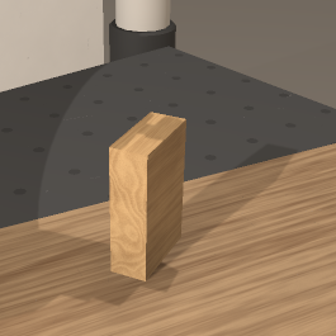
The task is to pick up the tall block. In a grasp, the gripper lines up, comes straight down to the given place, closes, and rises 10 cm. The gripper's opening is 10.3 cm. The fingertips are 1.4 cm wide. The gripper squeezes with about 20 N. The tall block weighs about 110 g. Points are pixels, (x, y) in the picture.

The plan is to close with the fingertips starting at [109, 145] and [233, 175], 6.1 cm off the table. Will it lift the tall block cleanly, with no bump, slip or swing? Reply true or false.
true
